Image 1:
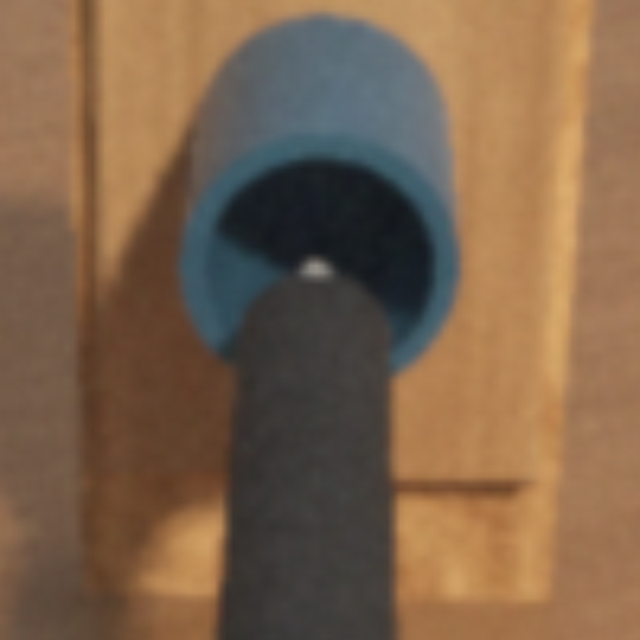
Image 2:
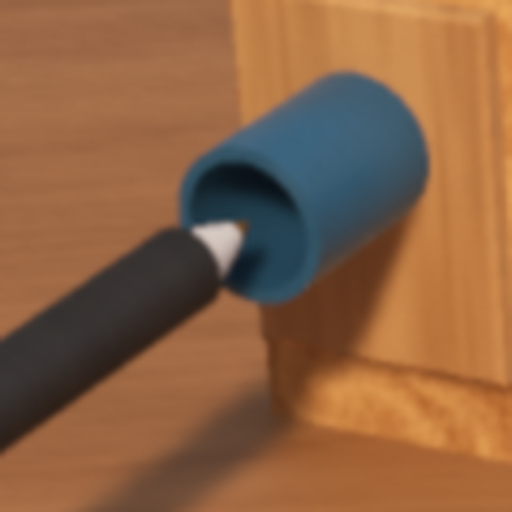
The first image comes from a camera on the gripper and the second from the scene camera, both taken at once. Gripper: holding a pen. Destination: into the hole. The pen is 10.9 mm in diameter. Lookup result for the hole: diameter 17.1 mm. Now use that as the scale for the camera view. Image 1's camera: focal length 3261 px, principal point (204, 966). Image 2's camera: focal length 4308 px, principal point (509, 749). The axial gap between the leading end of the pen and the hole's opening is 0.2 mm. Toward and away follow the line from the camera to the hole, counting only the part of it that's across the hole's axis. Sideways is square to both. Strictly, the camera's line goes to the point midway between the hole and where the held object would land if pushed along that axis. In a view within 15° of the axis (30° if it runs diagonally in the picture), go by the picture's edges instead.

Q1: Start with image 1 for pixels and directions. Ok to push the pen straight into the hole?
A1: Yes. It's lined up and straight, so guide it straight in.
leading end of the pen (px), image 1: (315, 269)
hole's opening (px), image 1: (320, 269)
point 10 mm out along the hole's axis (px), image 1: (319, 323)
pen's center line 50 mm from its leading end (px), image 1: (308, 587)
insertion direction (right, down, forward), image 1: [0.04, -0.56, 0.83]
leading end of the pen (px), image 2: (245, 225)
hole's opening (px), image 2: (248, 226)
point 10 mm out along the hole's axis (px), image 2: (203, 257)
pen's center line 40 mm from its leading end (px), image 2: (59, 355)
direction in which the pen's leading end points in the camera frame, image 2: [0.49, -0.46, 0.74]
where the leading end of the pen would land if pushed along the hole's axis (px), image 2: (245, 225)
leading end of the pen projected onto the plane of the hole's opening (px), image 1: (315, 268)
